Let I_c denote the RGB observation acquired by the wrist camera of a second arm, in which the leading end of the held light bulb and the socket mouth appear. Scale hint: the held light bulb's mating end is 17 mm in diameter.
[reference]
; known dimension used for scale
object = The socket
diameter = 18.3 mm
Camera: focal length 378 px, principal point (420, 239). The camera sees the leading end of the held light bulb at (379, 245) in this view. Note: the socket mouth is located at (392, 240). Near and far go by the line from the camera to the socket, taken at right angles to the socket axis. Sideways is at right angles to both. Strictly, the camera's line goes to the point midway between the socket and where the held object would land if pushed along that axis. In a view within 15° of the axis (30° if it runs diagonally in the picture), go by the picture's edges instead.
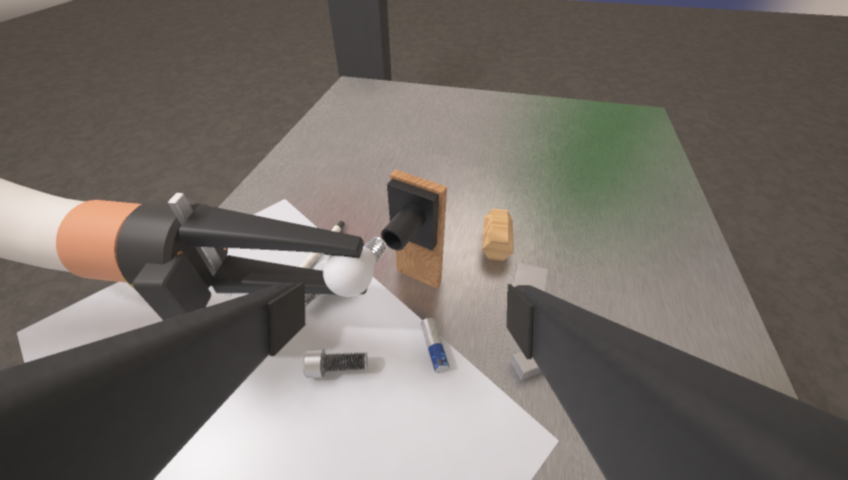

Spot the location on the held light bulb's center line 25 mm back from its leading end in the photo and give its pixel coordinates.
(360, 262)
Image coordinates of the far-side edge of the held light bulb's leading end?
(375, 249)
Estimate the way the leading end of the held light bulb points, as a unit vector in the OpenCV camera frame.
[0.53, -0.52, 0.68]
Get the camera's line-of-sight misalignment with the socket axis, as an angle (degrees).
55.1
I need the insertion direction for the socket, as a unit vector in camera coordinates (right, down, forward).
[0.49, -0.62, 0.61]
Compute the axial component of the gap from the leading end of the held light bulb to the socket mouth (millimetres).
9.7
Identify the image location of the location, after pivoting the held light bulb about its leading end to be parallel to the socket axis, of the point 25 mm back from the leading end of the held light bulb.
(361, 265)
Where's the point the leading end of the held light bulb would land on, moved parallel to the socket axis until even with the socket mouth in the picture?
(385, 237)
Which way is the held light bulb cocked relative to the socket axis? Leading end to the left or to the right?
Right
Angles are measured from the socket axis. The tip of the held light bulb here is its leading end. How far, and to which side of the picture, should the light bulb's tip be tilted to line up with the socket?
5.8° to the left
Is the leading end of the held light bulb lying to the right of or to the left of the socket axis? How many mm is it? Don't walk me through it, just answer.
5.2 mm left
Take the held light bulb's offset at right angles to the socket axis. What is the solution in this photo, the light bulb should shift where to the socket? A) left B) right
B
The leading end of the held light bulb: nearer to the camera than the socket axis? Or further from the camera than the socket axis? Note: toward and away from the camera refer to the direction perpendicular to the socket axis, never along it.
Further
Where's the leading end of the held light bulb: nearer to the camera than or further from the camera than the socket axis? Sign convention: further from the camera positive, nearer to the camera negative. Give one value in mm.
3.1
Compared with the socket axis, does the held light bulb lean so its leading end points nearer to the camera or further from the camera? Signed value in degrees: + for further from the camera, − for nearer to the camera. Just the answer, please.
4.5
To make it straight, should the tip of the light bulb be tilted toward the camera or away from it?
The tip should be tilted 4.5° toward the camera.
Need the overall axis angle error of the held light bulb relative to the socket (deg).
7.4
